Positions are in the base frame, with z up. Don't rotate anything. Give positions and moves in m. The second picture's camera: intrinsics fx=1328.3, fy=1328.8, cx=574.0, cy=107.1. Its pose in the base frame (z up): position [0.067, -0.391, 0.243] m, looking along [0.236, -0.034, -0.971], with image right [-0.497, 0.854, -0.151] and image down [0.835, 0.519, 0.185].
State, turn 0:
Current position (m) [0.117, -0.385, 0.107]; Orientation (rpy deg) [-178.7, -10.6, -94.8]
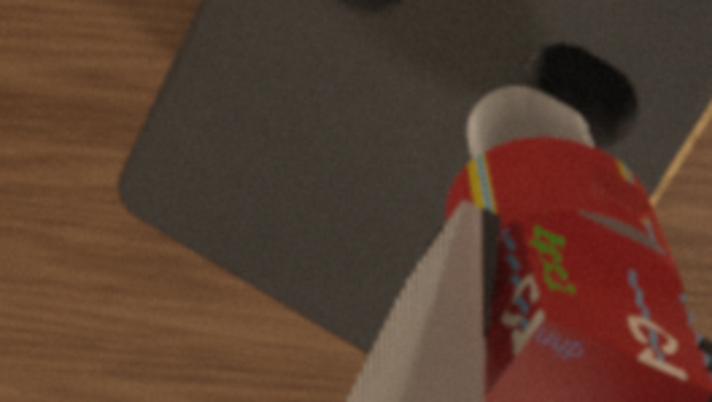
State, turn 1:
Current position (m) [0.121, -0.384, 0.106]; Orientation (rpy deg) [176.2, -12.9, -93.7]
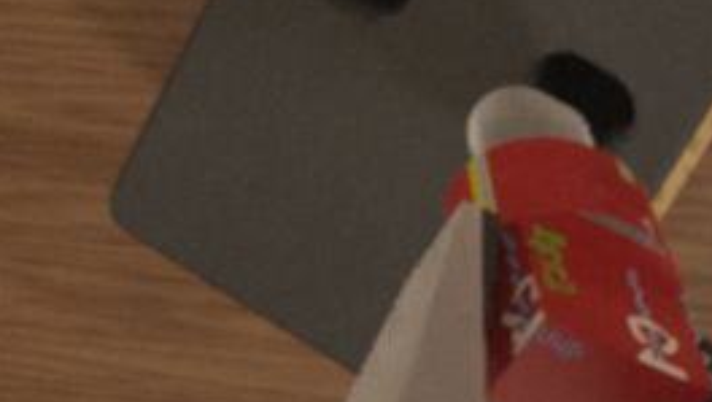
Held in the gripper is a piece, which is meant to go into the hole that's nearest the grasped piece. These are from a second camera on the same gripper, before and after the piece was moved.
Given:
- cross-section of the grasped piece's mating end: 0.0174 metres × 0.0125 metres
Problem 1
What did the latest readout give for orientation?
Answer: [176.2, -12.9, -93.7]
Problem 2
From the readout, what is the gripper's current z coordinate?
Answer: 0.106
